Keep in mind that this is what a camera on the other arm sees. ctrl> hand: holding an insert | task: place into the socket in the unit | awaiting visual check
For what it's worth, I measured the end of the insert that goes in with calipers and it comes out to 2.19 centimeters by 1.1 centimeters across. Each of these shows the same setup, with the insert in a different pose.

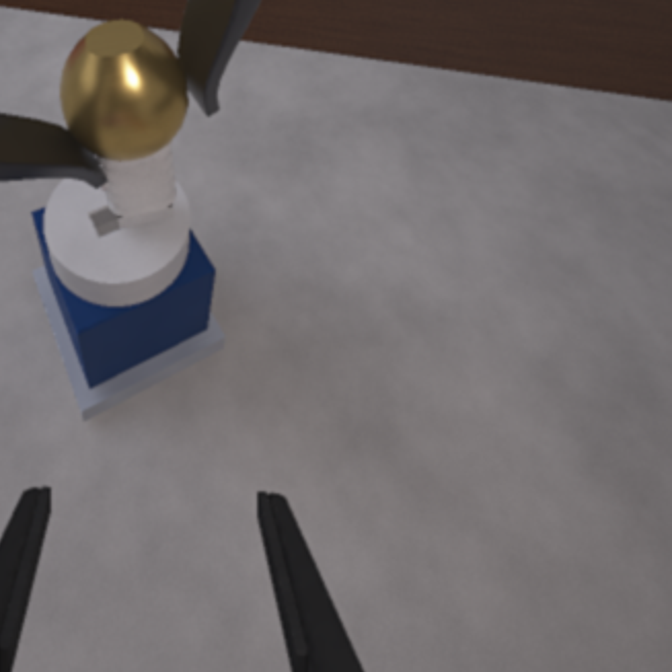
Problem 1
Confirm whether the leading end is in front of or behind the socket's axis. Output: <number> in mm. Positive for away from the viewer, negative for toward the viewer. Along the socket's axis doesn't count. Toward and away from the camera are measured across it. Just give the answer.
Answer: -1.1
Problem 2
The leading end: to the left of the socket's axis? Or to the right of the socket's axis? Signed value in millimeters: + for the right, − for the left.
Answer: +10.2
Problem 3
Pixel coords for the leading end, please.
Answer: (145, 212)
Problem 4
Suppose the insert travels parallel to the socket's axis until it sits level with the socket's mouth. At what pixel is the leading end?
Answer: (145, 215)

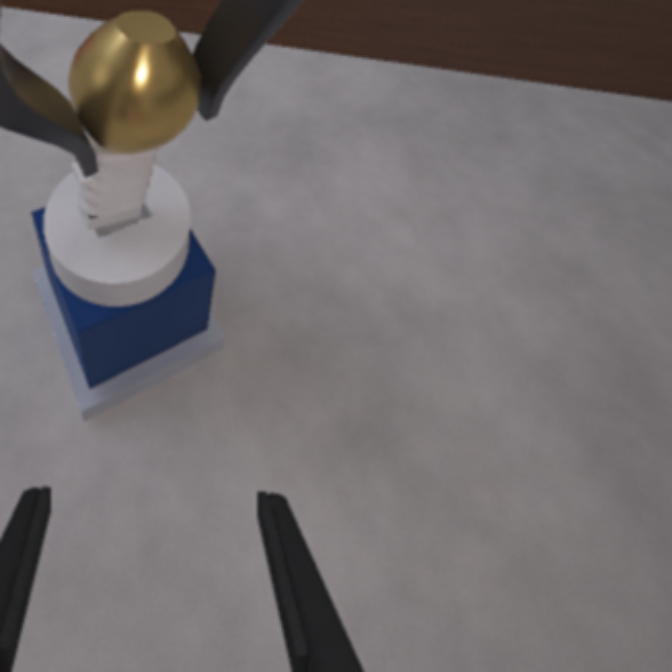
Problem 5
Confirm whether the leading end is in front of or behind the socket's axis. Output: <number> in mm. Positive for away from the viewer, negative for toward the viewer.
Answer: -2.9
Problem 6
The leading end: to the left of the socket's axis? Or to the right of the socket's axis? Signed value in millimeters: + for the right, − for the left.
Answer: -4.5
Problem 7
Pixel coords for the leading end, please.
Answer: (108, 213)
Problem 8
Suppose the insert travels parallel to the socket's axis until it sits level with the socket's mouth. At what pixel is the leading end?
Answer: (109, 221)

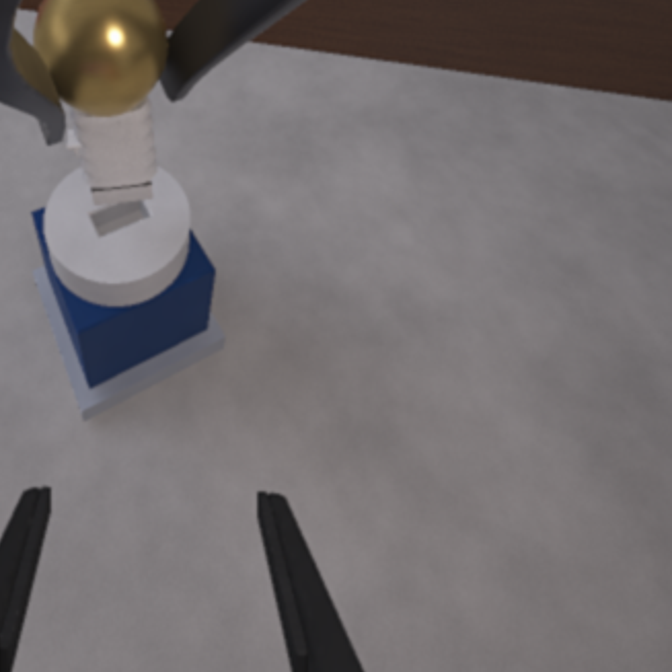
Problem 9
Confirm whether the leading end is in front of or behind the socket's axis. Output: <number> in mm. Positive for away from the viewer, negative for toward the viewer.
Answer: -4.9
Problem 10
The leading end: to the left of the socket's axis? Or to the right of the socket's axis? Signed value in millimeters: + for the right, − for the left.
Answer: +1.8
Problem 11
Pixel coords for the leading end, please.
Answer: (123, 192)
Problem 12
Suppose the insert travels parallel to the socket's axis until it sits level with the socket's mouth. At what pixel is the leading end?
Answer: (125, 224)

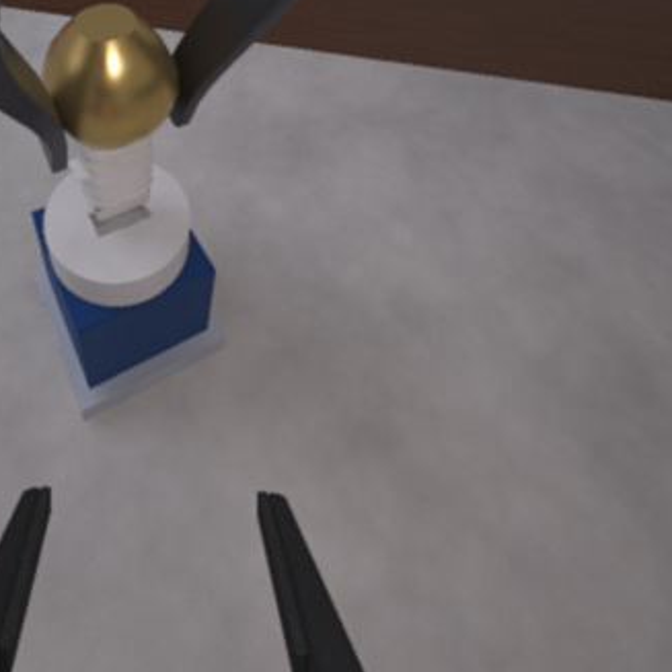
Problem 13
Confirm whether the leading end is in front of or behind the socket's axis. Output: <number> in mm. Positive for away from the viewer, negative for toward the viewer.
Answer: 0.0
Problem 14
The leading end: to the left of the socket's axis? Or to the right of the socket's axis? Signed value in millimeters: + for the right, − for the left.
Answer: 0.0
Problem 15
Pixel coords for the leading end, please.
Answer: (119, 201)
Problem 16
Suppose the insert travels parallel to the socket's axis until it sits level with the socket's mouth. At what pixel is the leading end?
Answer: (120, 214)

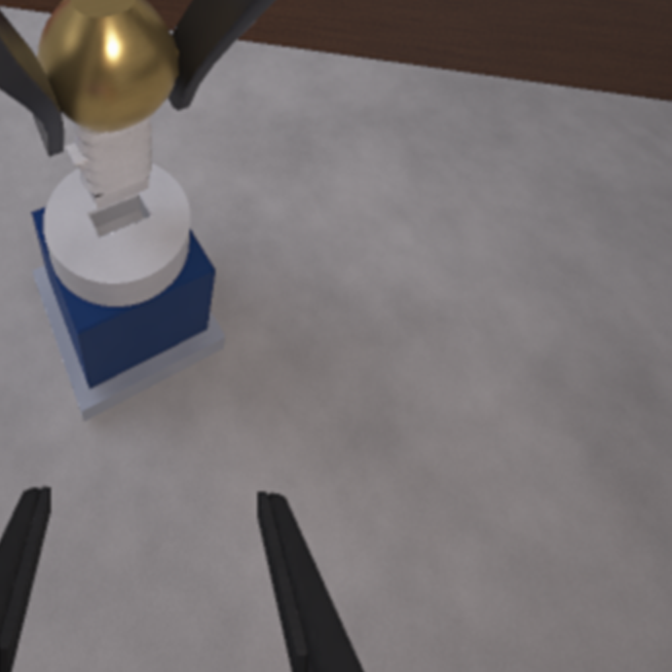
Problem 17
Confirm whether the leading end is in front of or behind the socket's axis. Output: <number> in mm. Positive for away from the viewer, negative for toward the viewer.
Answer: +0.2
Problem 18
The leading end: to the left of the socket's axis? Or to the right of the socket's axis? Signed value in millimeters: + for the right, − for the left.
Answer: -0.1
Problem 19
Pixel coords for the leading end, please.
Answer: (117, 188)
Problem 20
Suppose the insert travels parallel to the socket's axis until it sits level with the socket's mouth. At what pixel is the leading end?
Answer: (119, 213)

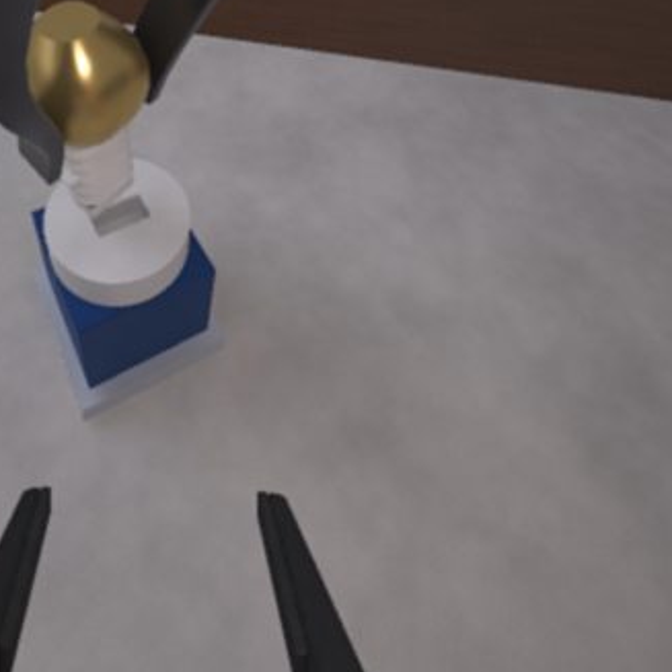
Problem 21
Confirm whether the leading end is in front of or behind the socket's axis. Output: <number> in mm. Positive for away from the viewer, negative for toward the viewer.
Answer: +2.9
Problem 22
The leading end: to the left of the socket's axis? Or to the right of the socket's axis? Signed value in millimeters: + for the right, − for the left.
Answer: -5.3
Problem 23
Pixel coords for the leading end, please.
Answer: (104, 193)
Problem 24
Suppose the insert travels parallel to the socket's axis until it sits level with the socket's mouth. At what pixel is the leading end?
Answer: (106, 209)

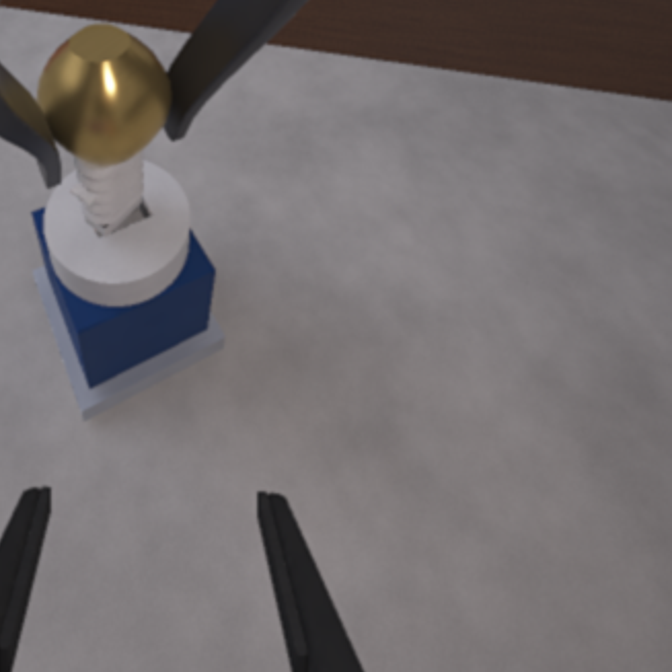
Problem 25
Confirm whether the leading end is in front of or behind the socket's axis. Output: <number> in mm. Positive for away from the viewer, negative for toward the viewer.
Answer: -0.3
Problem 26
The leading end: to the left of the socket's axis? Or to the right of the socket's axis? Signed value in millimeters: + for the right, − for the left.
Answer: -2.3
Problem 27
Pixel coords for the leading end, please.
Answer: (114, 212)
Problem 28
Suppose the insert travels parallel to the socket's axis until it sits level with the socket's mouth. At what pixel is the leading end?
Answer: (114, 215)

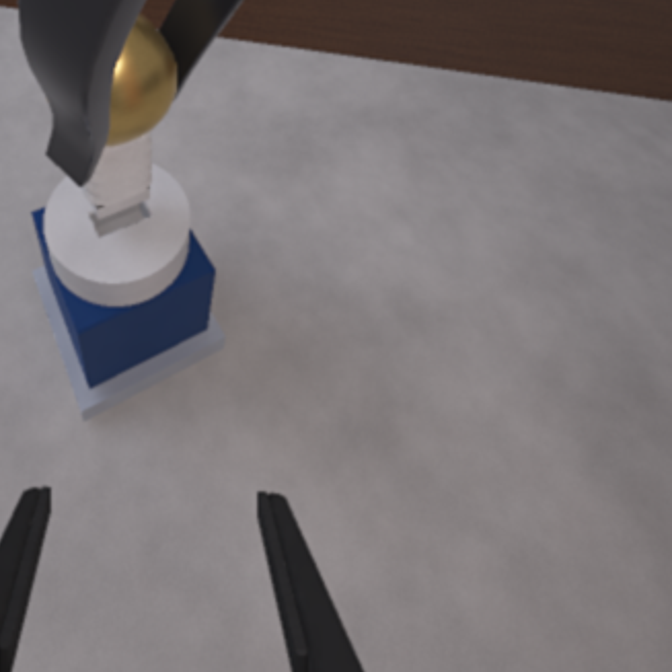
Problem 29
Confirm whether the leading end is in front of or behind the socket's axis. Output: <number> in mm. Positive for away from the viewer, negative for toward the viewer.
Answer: +0.1
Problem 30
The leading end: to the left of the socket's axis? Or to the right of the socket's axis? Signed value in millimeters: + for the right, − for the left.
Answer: 0.0
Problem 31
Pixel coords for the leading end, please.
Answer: (118, 199)
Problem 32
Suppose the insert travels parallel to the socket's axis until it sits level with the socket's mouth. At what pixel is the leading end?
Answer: (119, 214)
